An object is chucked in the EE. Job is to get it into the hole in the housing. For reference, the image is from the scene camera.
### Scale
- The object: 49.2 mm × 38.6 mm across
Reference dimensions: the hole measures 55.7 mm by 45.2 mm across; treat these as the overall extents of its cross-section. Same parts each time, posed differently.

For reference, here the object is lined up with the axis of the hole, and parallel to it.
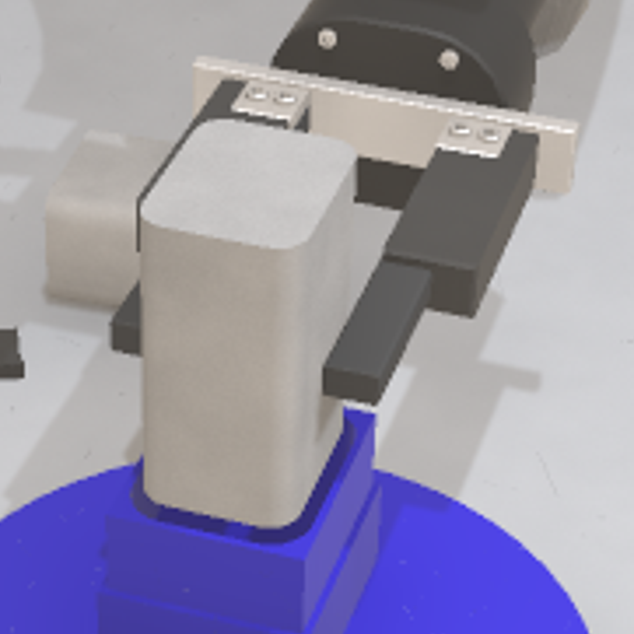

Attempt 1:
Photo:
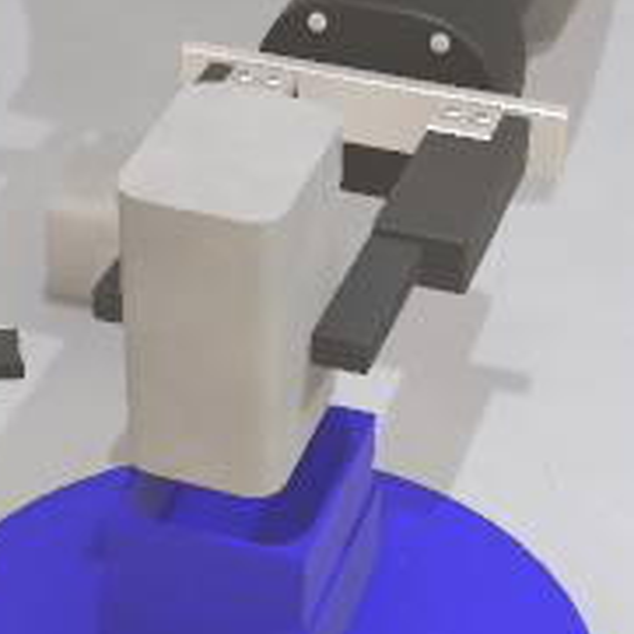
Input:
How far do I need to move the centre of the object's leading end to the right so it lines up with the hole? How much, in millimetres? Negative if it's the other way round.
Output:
+3
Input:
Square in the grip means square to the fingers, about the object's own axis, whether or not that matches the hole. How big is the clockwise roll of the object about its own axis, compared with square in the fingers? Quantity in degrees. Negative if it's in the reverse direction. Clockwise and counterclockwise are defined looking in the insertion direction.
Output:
+2
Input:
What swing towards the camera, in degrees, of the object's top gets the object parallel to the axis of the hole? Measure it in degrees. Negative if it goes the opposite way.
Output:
-3
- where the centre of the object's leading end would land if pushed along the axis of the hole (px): (233, 464)

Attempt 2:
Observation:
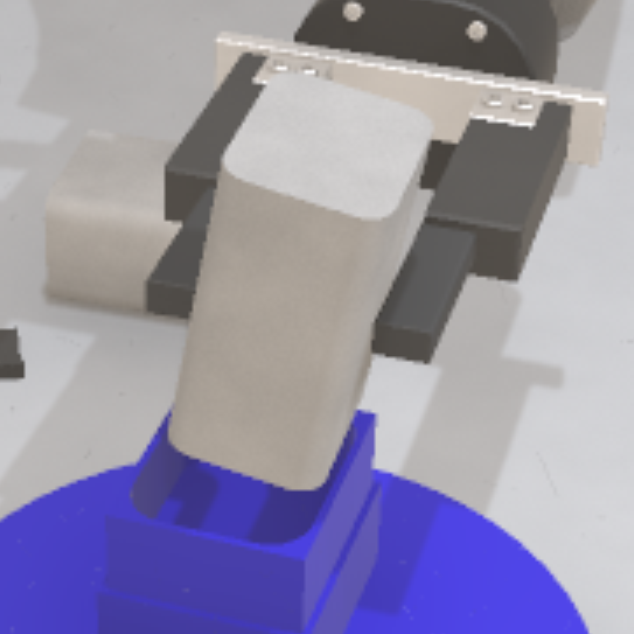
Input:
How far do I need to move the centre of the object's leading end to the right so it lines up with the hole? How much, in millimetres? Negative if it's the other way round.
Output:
-5
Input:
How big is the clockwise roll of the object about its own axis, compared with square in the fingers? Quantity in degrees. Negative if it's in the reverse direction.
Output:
0
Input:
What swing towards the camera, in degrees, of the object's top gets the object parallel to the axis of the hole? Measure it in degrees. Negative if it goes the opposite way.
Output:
-3
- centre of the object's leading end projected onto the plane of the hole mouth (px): (266, 465)
